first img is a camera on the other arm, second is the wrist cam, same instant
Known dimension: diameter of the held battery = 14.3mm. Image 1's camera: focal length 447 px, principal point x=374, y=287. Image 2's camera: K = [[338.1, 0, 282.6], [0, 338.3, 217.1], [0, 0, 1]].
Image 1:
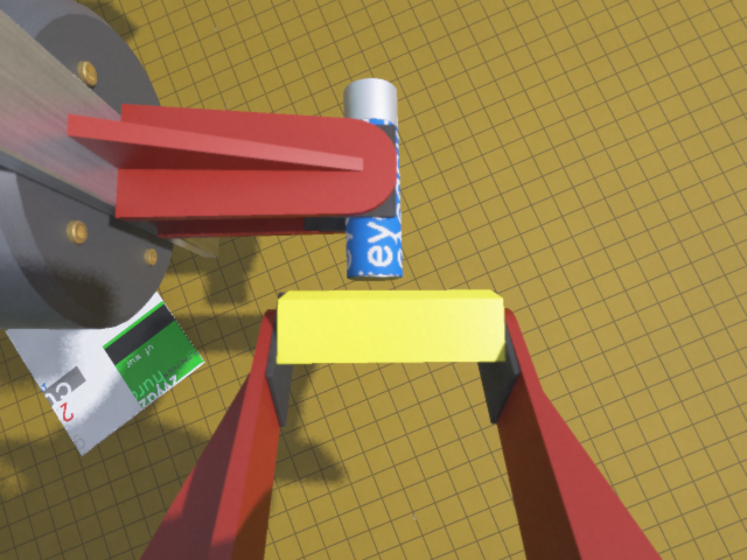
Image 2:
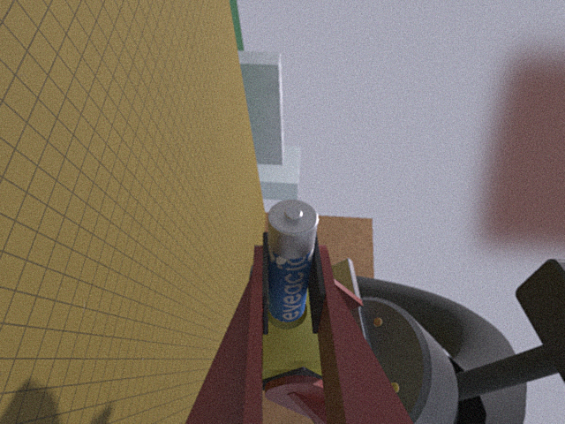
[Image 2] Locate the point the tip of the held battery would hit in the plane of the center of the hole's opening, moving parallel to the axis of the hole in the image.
x=285, y=310
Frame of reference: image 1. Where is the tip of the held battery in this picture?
x=374, y=278
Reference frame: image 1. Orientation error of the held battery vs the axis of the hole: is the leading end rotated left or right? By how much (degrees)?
right, 1 deg
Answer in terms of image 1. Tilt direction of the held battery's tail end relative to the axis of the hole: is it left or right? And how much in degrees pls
left, 1 deg
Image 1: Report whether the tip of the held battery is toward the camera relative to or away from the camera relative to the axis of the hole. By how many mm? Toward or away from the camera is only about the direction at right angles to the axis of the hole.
0.0 mm
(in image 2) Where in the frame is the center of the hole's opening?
x=286, y=309
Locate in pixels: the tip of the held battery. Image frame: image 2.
x=286, y=305
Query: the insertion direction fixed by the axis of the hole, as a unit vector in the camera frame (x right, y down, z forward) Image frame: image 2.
[-0.03, 0.71, 0.71]
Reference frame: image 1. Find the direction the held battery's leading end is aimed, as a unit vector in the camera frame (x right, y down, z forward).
[0.02, 1.00, -0.09]
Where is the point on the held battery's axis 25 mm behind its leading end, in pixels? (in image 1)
x=372, y=183
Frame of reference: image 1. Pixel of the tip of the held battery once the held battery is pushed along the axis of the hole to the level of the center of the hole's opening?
x=374, y=294
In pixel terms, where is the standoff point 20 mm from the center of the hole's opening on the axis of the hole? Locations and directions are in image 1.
x=376, y=217
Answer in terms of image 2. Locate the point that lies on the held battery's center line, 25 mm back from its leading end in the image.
x=289, y=267
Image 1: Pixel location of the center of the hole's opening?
x=377, y=294
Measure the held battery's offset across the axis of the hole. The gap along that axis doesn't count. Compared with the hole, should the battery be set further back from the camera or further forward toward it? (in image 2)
Further back
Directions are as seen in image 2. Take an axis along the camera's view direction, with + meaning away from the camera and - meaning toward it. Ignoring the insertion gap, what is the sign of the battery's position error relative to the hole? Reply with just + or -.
-
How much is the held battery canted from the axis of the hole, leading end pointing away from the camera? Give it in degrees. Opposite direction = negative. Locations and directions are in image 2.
1
